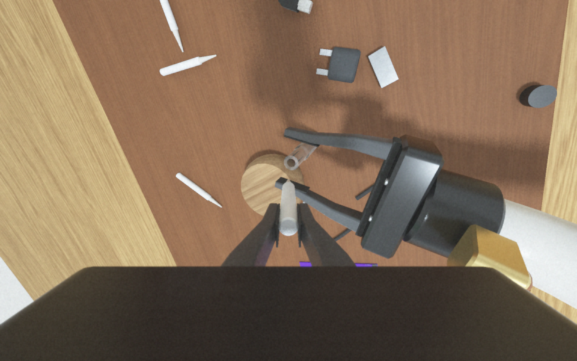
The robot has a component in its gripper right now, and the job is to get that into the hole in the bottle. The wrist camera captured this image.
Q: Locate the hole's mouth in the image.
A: [291, 162]
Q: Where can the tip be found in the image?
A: [288, 179]
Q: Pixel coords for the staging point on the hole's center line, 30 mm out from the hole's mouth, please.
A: [280, 173]
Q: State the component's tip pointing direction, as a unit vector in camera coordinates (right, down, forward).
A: [0.00, -0.23, 0.97]
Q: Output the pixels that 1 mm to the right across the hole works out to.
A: 0.9
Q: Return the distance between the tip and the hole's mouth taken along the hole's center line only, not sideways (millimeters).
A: 17.0
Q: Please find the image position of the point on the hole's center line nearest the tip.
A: [285, 168]
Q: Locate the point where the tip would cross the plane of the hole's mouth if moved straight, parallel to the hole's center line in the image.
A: [293, 173]
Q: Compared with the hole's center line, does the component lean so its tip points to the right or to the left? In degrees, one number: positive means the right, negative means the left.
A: -19
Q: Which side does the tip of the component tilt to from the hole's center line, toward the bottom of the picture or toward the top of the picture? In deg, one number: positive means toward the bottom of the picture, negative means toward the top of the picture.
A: 10
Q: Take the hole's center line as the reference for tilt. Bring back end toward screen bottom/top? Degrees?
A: Toward screen bottom, 10°
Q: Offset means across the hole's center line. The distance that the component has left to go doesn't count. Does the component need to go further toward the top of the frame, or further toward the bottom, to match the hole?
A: Further toward the top
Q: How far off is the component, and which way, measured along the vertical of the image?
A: 11.6 mm toward the bottom
